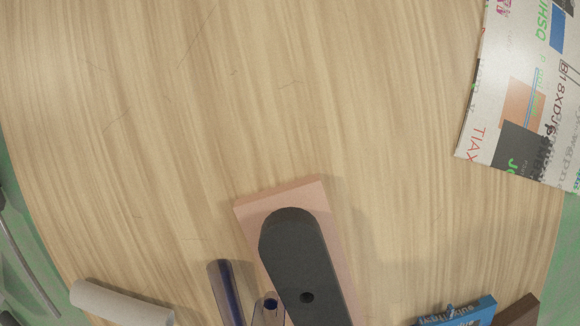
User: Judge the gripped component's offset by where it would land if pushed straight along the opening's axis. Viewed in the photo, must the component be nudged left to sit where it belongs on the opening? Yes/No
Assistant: No

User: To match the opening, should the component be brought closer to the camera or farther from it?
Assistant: Farther
